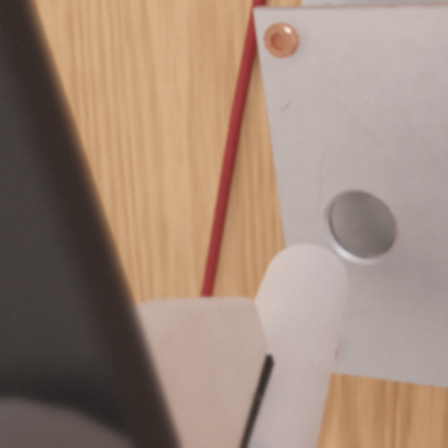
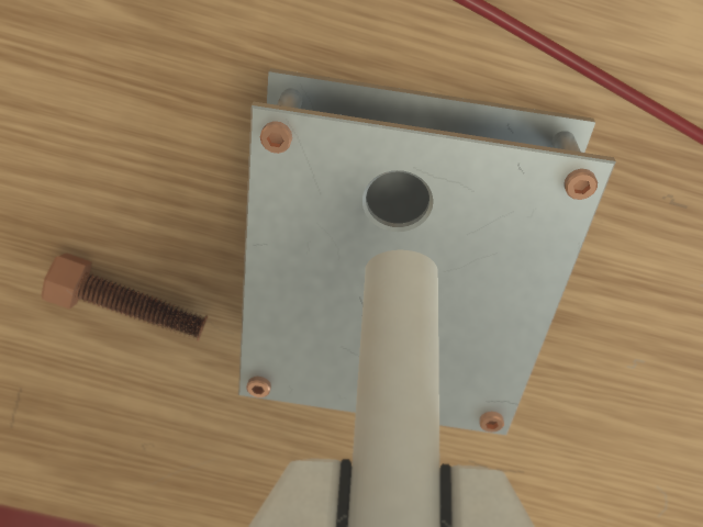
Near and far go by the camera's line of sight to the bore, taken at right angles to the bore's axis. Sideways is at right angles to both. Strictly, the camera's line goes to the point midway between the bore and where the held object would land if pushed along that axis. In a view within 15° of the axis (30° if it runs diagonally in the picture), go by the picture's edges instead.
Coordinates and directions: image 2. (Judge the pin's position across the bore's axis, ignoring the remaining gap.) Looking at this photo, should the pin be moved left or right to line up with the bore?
It should be moved left.

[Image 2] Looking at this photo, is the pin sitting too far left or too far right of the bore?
It's sitting too far right.

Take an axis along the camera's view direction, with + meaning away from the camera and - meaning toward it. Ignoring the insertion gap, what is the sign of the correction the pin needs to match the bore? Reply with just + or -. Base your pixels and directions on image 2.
-

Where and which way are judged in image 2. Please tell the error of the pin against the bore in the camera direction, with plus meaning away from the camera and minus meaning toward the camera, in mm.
+0.9 mm

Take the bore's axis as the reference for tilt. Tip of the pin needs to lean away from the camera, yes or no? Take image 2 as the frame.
Yes

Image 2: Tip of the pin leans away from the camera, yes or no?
No

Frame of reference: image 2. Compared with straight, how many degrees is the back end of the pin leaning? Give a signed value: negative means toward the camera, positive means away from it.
+19°
